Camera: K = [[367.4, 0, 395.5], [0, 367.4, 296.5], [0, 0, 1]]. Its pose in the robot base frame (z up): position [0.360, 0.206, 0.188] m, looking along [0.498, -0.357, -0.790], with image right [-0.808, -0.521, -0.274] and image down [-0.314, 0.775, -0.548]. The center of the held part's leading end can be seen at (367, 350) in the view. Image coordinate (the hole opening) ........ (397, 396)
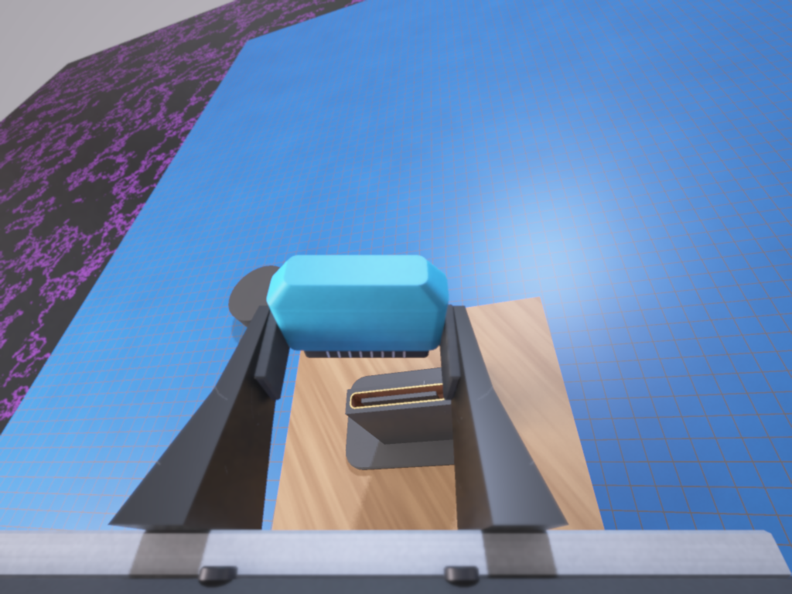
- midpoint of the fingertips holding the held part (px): (364, 318)
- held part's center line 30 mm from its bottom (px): (358, 282)
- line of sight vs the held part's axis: 28°
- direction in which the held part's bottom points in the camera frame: [0.00, 0.59, 0.81]
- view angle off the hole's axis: 25°

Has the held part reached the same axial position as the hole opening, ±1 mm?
no
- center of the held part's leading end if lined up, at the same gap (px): (363, 354)
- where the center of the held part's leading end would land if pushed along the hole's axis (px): (400, 393)

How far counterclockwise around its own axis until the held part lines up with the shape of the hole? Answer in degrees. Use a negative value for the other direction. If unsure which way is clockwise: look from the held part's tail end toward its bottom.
0

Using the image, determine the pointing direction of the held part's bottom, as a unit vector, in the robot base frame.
[0.22, 0.17, -0.96]

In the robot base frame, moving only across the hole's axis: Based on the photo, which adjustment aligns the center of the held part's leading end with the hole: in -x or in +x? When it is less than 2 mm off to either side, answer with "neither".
neither

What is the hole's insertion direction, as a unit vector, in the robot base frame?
[0.00, 0.00, -1.00]

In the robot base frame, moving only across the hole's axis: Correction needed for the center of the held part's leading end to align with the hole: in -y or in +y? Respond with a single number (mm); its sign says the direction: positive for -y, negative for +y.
-1.4

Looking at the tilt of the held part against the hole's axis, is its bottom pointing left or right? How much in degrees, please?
left, 16°

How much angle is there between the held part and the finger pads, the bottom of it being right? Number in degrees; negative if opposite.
0

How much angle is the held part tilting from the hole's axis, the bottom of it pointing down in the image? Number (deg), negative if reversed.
+1

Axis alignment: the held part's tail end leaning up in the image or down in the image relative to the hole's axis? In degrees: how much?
up, 1°
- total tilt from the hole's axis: 16°
